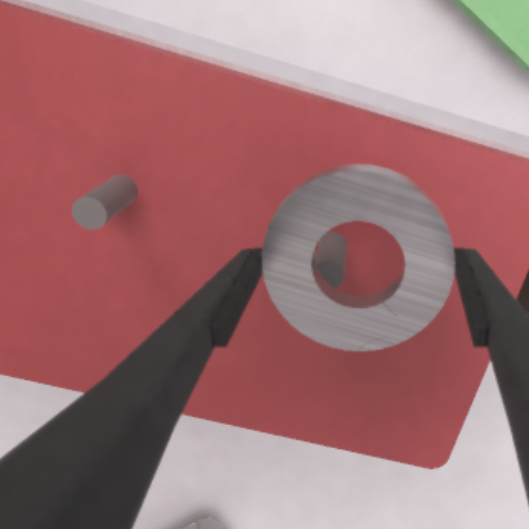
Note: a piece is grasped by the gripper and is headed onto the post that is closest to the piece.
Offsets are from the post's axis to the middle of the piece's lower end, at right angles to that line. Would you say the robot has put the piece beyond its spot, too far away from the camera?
No
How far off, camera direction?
9 mm too close to the camera.
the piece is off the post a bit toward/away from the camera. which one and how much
toward, 9 mm
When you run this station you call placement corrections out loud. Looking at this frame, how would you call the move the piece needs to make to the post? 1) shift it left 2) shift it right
1
